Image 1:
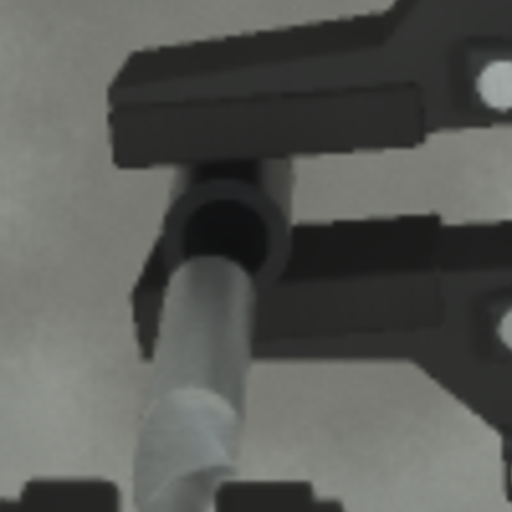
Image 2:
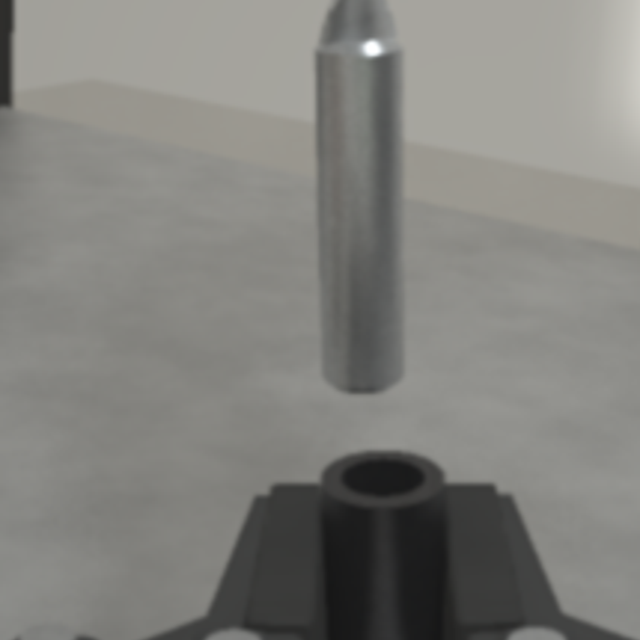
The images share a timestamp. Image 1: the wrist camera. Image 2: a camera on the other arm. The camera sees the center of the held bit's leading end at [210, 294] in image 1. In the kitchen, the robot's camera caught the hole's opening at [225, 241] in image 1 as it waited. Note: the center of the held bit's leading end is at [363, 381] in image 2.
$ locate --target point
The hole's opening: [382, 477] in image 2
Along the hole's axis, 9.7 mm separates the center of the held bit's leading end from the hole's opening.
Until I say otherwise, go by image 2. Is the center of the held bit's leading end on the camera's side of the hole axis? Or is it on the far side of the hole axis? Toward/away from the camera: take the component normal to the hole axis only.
far side
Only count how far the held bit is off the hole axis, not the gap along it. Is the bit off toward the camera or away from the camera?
away from the camera
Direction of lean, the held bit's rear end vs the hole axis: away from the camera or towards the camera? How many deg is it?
0°
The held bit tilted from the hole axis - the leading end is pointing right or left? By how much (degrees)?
0°
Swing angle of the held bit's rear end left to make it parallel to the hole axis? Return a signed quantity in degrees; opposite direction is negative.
0
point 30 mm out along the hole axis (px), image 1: [210, 356]
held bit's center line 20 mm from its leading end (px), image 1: [199, 378]
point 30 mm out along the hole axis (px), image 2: [381, 176]
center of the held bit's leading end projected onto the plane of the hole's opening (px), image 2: [365, 472]
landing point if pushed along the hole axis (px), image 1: [215, 260]
